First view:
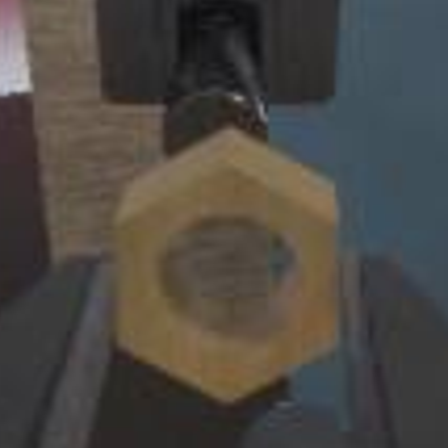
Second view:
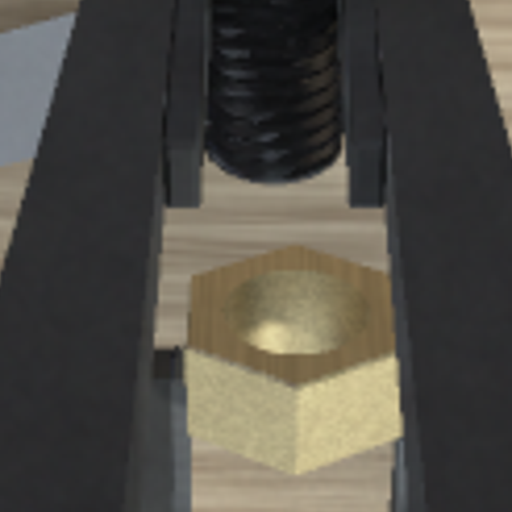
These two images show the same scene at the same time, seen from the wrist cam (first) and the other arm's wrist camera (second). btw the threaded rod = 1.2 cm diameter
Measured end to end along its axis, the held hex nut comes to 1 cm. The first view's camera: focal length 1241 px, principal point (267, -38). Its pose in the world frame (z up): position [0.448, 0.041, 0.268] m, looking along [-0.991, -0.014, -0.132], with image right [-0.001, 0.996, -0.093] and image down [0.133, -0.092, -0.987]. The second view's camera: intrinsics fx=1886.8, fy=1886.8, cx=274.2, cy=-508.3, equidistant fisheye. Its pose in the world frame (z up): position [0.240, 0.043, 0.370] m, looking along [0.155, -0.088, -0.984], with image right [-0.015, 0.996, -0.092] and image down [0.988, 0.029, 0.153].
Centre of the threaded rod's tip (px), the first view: (214, 140)
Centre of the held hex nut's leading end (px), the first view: (230, 238)
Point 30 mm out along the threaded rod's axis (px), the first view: (205, 289)
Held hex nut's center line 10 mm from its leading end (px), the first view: (227, 284)
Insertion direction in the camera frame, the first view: [-0.01, -0.29, 0.96]
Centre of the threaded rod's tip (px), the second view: (273, 144)
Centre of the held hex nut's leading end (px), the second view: (297, 310)
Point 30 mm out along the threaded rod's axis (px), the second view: (274, 394)
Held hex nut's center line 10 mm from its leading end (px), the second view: (294, 395)
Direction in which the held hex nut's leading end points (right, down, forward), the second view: [0.01, -0.98, -0.21]
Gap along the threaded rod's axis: 20 mm
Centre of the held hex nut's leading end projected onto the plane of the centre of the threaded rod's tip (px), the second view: (298, 138)
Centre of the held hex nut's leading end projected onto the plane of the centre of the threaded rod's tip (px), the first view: (233, 146)
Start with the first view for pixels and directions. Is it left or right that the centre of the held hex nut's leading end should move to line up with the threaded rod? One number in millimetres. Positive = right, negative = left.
-2
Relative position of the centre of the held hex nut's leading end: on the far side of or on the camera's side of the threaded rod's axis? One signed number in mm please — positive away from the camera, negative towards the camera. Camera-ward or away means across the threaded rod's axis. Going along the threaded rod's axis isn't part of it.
1
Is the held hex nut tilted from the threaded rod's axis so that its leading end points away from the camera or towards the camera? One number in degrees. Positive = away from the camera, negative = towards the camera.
6
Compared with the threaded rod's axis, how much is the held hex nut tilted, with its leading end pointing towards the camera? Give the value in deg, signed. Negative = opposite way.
-6
